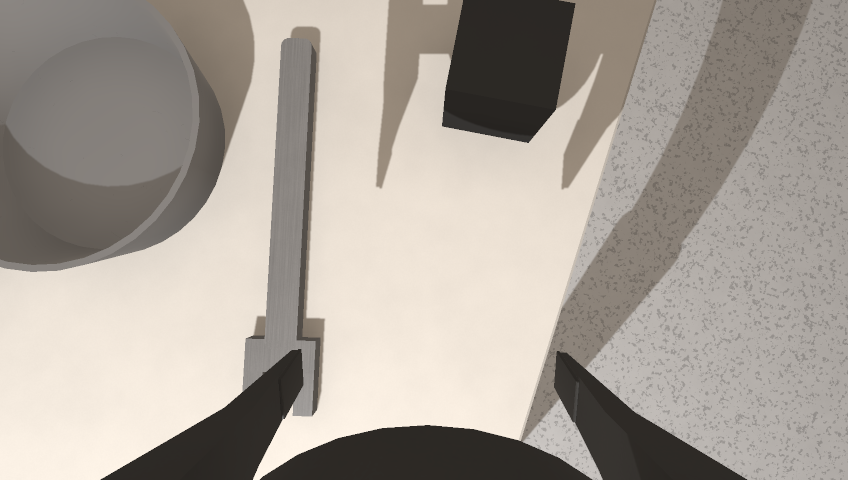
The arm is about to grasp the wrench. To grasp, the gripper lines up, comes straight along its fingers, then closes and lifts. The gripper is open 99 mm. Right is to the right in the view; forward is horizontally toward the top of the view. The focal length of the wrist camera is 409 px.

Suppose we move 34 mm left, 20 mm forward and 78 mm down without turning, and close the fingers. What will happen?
A finger hits the wrench on the way in.
